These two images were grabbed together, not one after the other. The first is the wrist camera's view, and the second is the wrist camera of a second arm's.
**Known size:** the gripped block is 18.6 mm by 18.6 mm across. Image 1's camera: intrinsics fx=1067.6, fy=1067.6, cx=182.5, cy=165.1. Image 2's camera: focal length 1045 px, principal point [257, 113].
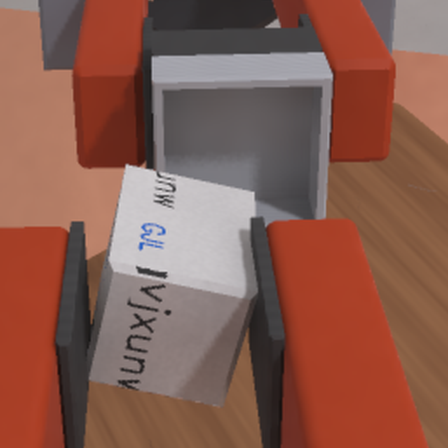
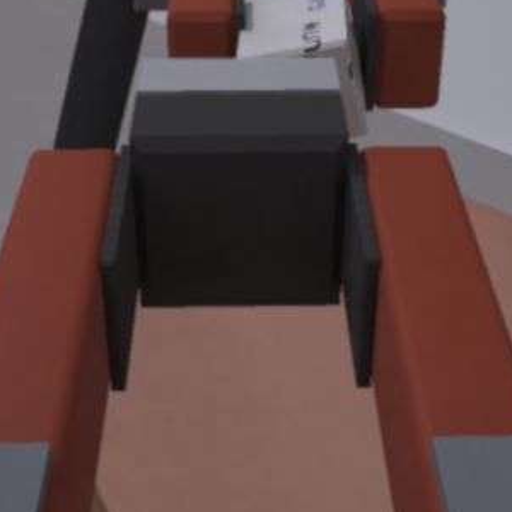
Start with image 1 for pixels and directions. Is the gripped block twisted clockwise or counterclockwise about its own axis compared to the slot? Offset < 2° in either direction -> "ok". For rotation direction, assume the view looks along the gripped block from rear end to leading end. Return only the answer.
clockwise
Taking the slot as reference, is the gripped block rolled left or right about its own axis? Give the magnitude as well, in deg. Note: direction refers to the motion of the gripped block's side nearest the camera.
right, 14°
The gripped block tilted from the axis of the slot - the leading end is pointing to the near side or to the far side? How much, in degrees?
0°
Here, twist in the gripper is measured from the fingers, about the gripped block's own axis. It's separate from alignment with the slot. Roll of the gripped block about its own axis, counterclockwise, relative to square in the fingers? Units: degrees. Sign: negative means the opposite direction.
-14
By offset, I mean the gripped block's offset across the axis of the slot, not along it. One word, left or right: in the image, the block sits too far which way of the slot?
left
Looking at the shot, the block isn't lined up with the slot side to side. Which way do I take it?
Right
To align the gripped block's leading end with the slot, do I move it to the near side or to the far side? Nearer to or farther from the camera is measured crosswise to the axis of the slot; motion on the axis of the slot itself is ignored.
near side
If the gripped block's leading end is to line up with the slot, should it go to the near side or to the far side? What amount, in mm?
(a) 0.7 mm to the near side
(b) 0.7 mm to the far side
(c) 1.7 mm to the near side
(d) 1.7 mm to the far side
c
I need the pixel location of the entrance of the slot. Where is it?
[241, 159]
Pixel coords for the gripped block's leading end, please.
[176, 230]
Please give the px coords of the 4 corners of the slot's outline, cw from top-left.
[162, 89], [322, 85], [316, 224], [166, 228]
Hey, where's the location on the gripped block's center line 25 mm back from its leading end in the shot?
[168, 333]
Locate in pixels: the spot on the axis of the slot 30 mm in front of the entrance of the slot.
[258, 259]
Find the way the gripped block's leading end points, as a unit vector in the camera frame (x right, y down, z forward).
[0.04, -0.46, 0.89]
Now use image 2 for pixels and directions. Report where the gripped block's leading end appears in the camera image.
[303, 100]
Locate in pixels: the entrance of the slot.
[239, 139]
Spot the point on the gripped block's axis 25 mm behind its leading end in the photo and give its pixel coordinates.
[303, 38]
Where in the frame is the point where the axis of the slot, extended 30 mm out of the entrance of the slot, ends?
[238, 52]
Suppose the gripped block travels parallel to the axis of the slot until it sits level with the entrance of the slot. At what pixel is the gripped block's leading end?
[309, 153]
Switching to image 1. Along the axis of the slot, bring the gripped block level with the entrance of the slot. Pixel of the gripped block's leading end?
[174, 176]
